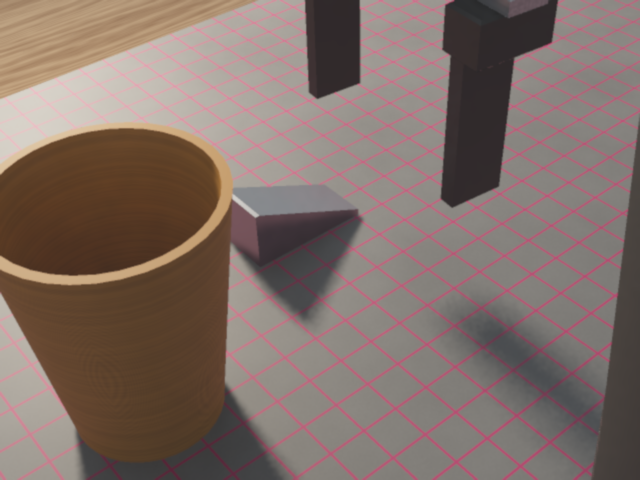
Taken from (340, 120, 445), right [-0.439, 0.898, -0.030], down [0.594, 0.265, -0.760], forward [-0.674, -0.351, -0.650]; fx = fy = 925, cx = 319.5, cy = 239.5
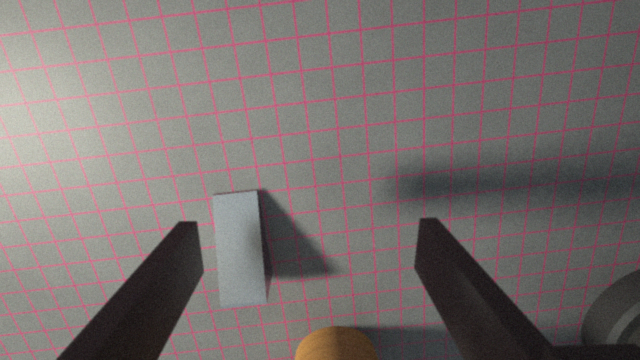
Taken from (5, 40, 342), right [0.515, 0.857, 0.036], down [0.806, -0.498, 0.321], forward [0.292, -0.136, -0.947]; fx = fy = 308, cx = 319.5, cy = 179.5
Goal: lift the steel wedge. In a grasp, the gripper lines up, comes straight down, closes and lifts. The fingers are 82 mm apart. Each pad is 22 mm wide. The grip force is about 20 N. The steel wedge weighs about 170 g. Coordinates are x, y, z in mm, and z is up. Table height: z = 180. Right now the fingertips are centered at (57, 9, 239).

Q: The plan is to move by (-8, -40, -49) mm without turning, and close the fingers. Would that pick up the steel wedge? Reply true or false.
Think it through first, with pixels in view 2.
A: Open fingertips: (161, 223) and (314, 221)
Their height above the table: 10 mm
Way in: clear.
The fingers overlap it by 5 mm from their tips.
Width at the pads: 24 mm
Once gripped, the pads press on it about 10° from head-on.
Weight: about 170 g
Center of mass: (243, 254), 14 mm horizontally from the middle of where it's gripped
The pads can hold that.
Answer: true
